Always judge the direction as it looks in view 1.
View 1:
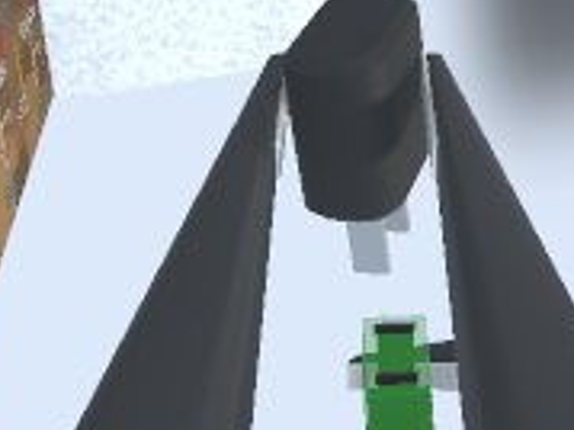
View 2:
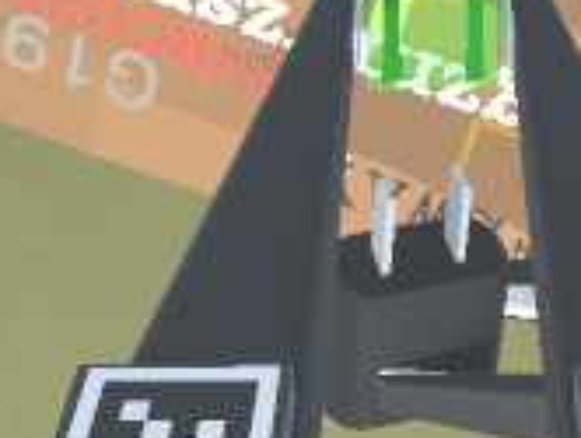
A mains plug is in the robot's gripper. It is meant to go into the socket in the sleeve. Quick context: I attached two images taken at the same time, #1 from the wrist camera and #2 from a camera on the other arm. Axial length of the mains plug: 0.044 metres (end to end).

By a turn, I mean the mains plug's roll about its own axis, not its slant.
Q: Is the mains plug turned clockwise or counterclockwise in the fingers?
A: Clockwise
